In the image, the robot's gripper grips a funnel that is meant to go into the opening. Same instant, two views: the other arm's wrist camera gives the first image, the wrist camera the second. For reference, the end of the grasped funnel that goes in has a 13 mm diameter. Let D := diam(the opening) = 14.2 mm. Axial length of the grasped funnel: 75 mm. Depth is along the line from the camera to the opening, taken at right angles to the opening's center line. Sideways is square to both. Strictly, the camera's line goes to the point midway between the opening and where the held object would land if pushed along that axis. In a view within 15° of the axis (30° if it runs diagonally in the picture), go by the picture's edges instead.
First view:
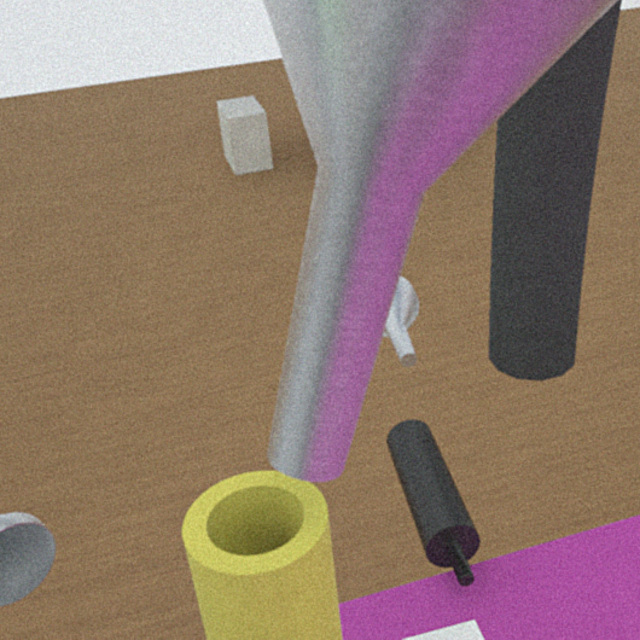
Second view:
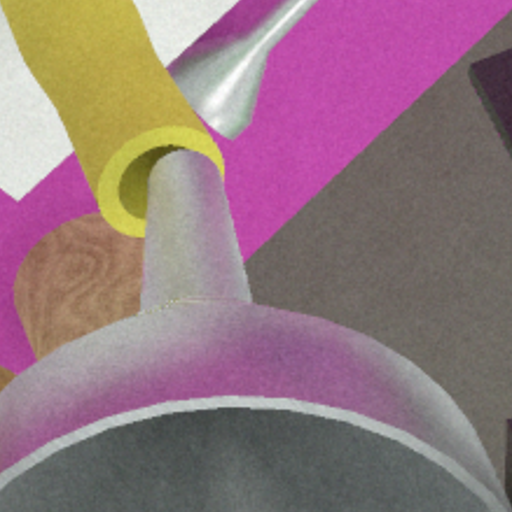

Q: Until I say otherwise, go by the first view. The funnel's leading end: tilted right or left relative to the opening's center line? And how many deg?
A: left, 18.4 degrees

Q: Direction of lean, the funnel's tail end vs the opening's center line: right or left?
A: right

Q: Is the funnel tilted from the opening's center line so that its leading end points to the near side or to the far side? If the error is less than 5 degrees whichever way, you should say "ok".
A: near side

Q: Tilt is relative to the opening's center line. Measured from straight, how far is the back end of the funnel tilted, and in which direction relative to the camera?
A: 8.1°, away from the camera

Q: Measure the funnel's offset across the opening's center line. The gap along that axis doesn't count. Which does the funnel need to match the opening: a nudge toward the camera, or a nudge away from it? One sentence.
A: It needs a nudge away from the camera.

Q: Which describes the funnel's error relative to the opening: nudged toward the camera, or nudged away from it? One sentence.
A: It's nudged toward the camera.
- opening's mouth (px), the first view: (255, 519)
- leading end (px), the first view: (305, 460)
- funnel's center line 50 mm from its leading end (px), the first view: (395, 80)
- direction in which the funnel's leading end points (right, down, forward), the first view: [-0.23, 0.92, 0.33]
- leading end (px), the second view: (185, 183)
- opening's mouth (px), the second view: (161, 183)
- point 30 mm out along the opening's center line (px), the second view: (233, 315)
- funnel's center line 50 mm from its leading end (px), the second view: (206, 423)
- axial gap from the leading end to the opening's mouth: 12.9 mm
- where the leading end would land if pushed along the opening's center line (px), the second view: (157, 135)
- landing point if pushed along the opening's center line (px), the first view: (314, 531)
